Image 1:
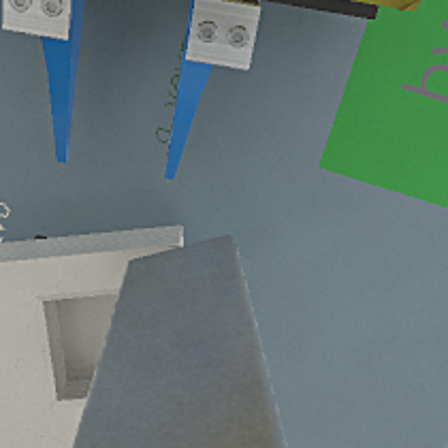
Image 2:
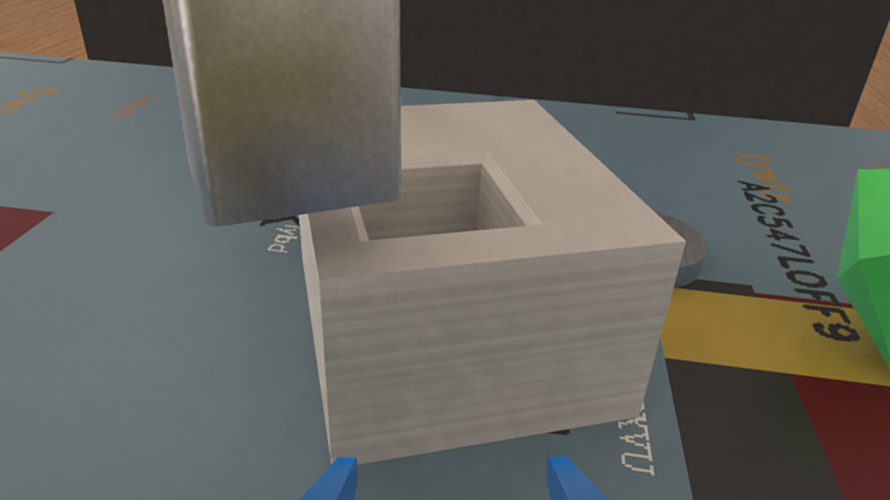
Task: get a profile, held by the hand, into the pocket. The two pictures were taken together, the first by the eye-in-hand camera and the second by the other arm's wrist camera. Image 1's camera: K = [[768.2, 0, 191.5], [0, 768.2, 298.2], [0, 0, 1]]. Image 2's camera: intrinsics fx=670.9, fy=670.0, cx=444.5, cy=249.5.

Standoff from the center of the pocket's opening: 11.6 mm

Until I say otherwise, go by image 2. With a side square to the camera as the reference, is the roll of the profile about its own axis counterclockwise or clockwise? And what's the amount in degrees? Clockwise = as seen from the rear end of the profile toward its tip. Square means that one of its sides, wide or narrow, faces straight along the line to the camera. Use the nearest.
10° counterclockwise
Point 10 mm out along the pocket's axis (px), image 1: [96, 358]
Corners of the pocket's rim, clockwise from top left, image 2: [347, 164], [482, 155], [529, 220], [369, 234]
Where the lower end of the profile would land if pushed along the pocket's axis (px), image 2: [295, 239]
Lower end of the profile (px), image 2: [290, 179]
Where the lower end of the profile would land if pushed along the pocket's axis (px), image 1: [193, 290]
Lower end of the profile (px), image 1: [193, 299]
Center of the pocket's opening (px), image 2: [432, 190]
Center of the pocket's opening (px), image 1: [101, 348]
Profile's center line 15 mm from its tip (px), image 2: [282, 90]
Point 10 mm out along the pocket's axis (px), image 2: [434, 145]

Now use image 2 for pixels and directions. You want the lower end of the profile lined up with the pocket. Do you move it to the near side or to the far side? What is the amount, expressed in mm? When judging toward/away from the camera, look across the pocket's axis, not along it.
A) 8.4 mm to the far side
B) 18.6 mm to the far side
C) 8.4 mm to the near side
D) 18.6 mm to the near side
B

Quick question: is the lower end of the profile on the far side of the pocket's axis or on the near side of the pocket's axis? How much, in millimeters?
18.6 mm to the near side
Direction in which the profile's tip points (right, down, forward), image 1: [0.00, -0.30, 0.95]
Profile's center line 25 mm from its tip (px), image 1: [193, 330]

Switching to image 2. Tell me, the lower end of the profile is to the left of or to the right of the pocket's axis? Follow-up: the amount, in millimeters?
26.1 mm left

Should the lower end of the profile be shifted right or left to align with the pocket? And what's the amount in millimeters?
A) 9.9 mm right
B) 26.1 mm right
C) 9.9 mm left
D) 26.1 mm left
B
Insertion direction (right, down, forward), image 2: [-0.04, 0.85, 0.52]

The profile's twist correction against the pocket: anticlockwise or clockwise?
The twist correction is clockwise.

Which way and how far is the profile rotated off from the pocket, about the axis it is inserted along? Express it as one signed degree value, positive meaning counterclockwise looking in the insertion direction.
+9°
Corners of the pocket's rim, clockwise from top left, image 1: [41, 302], [147, 292], [159, 393], [56, 403]

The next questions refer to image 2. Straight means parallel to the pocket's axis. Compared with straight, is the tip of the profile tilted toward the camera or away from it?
The tip is tilted 5° toward the camera.

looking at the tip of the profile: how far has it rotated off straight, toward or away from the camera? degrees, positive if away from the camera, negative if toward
-5°
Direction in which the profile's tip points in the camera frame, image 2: [-0.02, 0.89, 0.45]

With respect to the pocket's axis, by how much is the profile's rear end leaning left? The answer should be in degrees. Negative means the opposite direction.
1

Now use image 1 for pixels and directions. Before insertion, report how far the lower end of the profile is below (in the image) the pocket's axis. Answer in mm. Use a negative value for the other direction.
-17.4
